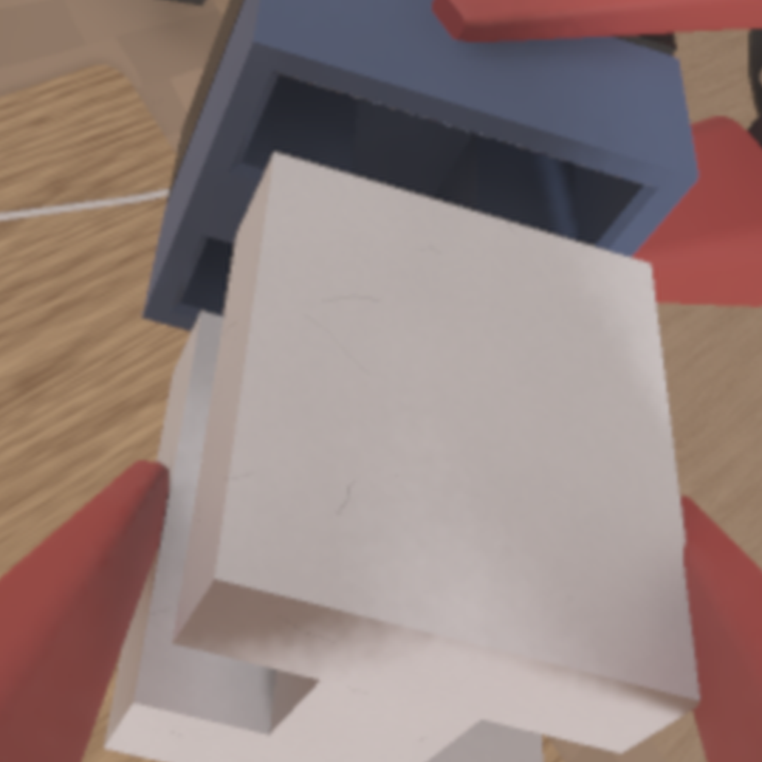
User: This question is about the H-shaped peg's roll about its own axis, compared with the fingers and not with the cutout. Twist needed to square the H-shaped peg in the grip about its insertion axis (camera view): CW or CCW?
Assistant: CCW
